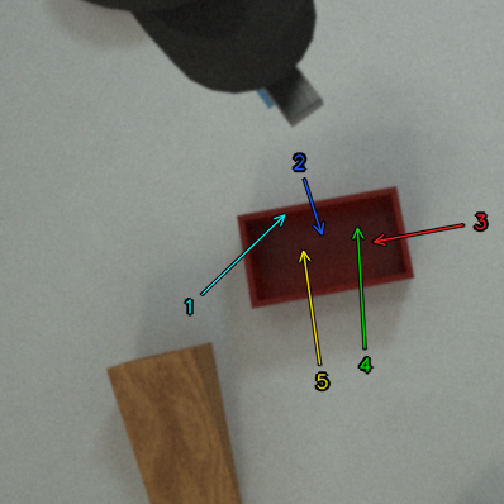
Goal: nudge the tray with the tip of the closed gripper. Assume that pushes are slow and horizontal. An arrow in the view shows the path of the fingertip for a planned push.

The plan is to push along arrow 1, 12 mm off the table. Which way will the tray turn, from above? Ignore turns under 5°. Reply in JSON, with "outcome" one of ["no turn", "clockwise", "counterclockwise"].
{"outcome": "clockwise"}
